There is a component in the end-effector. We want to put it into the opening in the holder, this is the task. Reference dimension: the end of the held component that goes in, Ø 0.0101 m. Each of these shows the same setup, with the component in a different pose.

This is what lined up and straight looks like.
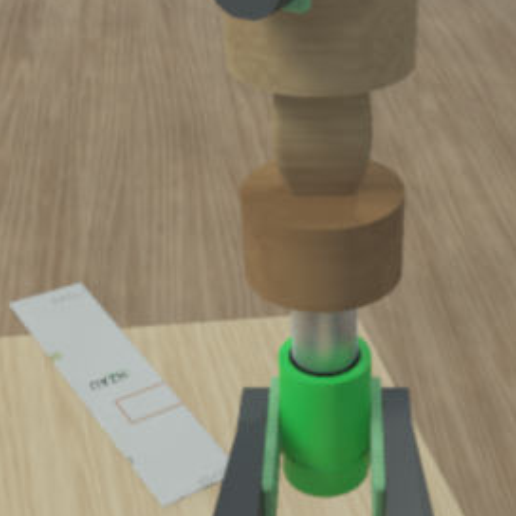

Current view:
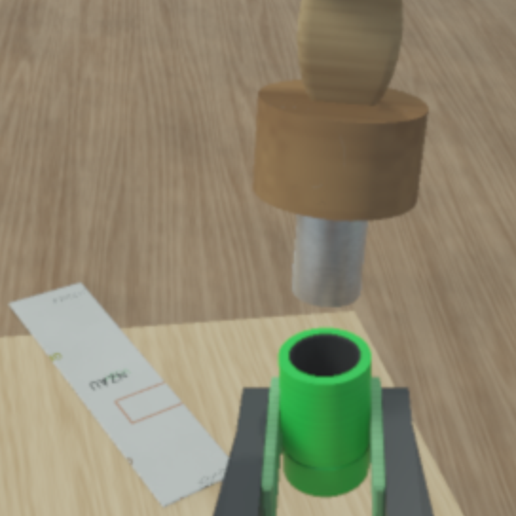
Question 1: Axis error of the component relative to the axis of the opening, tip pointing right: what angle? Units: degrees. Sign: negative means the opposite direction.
-5

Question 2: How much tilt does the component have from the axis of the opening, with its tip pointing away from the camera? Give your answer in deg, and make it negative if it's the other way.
-9
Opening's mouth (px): (324, 354)

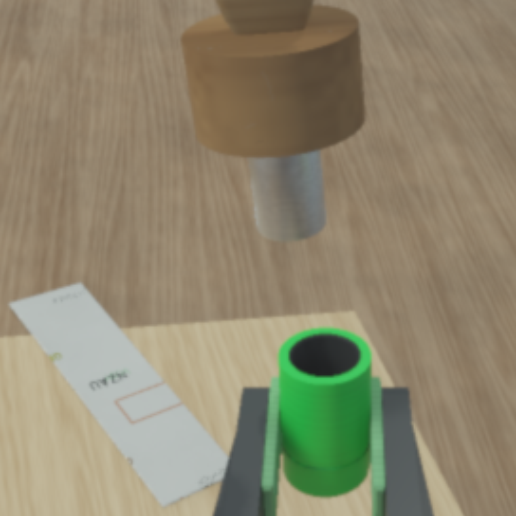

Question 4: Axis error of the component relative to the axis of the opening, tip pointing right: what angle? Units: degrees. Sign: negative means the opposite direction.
4

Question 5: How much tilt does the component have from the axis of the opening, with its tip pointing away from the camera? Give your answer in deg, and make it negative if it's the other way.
-2
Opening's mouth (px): (324, 354)
